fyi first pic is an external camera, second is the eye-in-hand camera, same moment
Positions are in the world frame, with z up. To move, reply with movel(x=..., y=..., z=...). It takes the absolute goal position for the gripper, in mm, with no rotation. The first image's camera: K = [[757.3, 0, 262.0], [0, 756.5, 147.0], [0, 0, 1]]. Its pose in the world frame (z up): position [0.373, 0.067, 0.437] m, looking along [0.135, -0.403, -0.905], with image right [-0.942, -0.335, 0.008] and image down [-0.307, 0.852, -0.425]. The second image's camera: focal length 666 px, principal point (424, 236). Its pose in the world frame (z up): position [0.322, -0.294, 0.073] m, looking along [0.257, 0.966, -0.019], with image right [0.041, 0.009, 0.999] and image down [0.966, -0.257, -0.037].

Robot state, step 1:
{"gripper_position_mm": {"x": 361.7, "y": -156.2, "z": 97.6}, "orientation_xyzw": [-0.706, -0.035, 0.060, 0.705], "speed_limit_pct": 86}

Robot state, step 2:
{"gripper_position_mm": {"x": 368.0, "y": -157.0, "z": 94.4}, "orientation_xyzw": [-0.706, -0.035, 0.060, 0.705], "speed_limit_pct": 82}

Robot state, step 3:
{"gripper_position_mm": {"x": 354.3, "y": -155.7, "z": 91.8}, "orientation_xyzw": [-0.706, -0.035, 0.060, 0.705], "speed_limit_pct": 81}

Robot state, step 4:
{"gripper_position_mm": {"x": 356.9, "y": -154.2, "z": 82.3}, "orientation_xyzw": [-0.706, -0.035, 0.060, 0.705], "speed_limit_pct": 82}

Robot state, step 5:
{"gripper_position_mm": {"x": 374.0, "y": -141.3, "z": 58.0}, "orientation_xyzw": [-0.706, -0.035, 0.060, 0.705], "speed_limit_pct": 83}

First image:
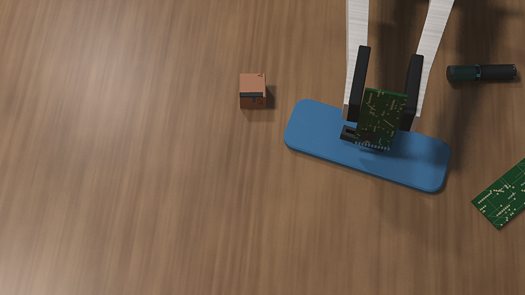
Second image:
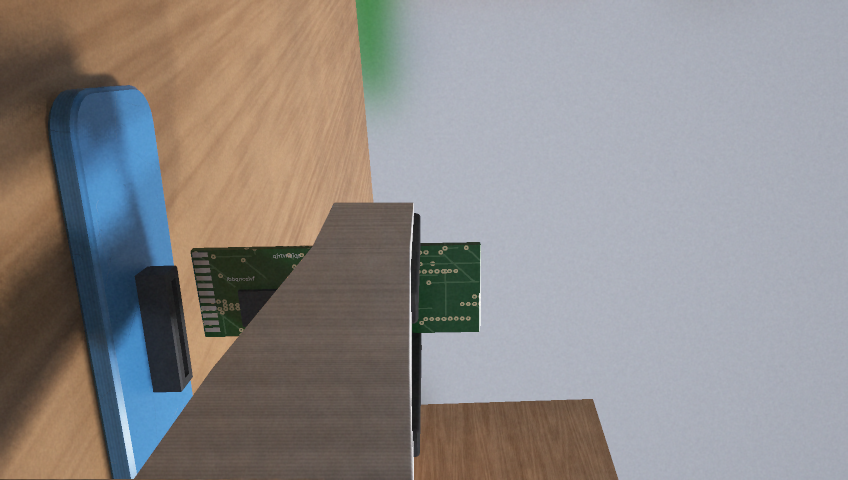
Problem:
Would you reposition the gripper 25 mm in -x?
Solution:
movel(x=349.0, y=-141.3, z=58.0)
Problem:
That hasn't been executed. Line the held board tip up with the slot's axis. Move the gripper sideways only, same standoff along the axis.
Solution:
movel(x=380.1, y=-147.9, z=58.0)
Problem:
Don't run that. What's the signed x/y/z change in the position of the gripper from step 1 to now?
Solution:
{"x": 12.3, "y": 14.9, "z": -39.6}
